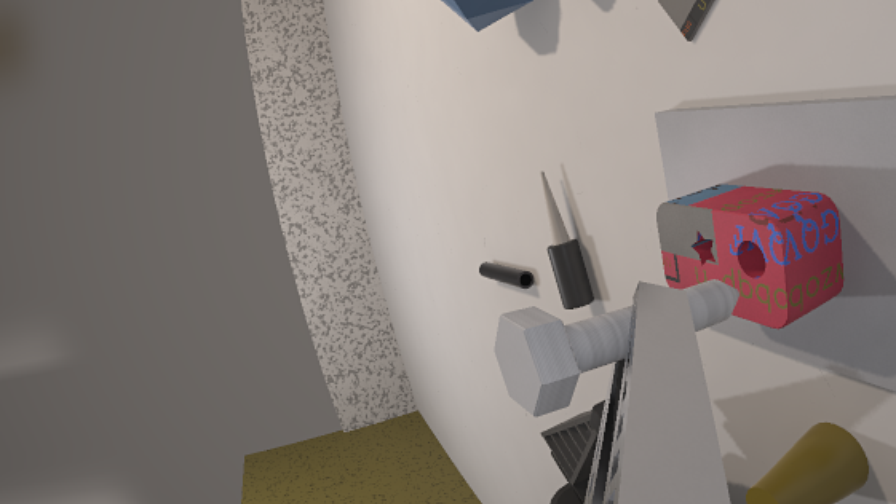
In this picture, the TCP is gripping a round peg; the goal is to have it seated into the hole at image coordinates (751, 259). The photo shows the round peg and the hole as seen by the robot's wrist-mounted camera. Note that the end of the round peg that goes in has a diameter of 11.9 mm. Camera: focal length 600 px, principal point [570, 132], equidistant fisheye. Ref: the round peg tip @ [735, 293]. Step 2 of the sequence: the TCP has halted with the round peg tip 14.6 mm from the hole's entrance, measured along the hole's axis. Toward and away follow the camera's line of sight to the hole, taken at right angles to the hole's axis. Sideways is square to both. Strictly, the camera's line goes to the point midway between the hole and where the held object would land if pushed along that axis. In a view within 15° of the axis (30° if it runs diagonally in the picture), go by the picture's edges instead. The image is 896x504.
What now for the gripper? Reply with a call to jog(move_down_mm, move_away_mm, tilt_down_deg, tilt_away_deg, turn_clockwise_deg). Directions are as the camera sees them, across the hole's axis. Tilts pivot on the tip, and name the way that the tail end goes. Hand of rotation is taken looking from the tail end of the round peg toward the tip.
jog(-7.1, 5.3, 4, 6, 0)
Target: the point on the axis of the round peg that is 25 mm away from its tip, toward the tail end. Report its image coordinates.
[667, 318]
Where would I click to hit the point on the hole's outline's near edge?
[762, 253]
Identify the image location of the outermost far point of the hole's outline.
[739, 265]
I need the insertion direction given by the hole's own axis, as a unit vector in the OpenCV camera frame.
[0.87, -0.19, 0.46]
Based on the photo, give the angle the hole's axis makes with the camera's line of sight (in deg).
50
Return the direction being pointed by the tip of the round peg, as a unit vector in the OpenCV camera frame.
[0.85, -0.09, 0.52]
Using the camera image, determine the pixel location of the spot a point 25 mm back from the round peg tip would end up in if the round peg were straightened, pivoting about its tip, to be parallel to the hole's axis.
[664, 326]
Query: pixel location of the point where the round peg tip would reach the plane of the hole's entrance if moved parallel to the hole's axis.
[771, 276]
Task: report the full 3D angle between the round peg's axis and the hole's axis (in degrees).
7
